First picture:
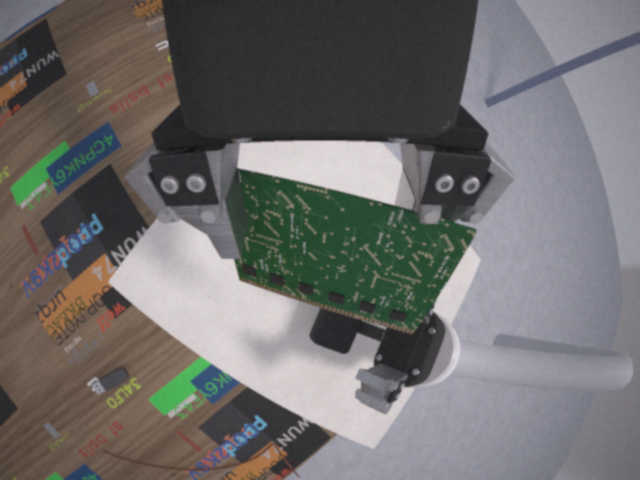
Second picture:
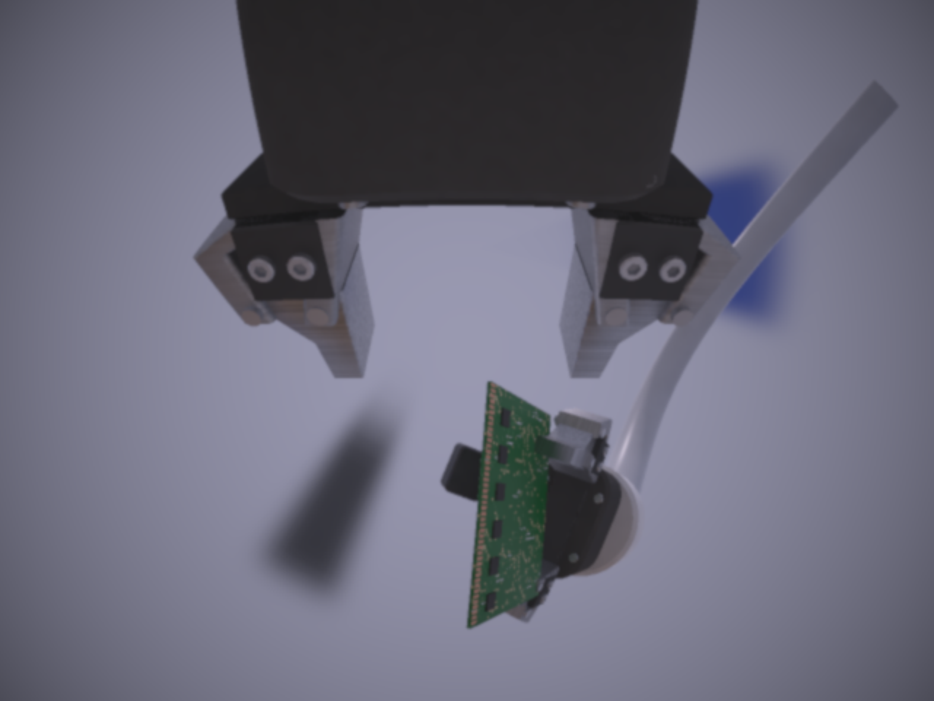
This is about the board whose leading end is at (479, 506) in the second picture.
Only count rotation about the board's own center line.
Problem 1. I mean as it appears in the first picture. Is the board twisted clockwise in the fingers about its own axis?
Yes
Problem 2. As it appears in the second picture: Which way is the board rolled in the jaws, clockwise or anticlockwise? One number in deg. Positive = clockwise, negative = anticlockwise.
-18
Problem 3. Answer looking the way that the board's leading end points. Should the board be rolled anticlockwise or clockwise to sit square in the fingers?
Anticlockwise
